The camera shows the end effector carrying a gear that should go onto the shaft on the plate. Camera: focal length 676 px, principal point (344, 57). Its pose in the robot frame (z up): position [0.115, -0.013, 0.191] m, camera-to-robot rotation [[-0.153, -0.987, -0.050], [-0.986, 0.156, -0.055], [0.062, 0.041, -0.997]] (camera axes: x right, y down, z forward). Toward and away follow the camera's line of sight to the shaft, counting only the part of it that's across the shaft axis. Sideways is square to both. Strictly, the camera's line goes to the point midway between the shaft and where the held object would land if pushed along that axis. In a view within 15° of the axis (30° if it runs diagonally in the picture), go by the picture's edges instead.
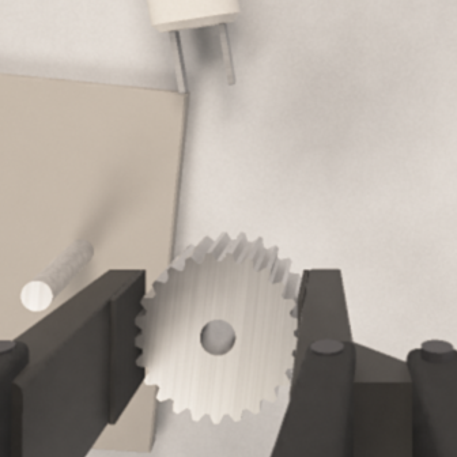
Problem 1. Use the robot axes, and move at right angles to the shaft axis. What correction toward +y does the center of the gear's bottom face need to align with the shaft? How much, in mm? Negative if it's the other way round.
42.3
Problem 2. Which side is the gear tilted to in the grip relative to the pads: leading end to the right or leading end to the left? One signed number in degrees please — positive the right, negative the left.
0
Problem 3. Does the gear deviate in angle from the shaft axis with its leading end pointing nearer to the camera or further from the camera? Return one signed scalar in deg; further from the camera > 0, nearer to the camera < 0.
1
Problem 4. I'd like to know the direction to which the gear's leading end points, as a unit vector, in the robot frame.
[-0.07, -0.05, -1.00]
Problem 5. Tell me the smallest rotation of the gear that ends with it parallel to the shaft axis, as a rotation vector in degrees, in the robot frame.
[3, -4, 0]
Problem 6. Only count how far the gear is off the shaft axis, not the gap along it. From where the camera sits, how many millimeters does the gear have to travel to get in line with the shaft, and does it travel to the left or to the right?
38.2 mm, to the left
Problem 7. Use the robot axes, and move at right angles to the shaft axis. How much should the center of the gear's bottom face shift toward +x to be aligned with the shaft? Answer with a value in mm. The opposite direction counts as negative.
9.4
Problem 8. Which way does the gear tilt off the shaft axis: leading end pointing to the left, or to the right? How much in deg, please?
5° right
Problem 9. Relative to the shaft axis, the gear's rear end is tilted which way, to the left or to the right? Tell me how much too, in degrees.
5° left
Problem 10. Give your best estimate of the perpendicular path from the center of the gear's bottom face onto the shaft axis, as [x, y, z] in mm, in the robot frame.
[9.4, 42.3, 0.0]
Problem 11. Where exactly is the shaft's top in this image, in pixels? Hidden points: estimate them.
(36, 296)
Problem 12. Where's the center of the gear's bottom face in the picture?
(232, 306)
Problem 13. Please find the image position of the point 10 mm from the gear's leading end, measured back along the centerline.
(224, 323)
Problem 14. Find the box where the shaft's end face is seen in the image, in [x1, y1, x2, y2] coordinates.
[21, 281, 52, 310]
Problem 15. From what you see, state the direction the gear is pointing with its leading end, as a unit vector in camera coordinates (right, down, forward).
[0.00, 0.03, 1.00]
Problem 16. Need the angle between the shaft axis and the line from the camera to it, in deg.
29
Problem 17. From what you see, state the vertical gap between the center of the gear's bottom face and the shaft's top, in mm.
1.6
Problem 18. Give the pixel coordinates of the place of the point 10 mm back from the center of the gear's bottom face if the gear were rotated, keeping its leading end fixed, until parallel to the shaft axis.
(227, 326)
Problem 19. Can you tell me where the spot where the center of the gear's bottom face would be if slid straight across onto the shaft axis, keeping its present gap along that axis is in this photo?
(33, 299)
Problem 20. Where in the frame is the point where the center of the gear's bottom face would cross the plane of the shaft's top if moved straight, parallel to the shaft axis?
(233, 303)
